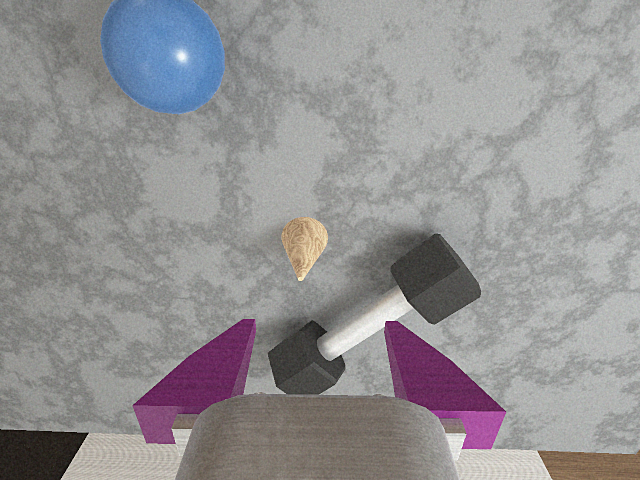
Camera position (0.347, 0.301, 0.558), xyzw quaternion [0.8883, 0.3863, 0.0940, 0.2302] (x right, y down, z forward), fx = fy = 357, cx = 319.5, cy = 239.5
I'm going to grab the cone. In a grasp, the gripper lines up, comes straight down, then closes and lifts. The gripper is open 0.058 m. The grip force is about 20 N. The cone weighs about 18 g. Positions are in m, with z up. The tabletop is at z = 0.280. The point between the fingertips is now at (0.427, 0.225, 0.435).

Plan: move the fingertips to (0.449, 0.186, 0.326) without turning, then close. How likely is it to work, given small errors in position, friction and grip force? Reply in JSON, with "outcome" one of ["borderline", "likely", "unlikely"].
{"outcome": "likely"}
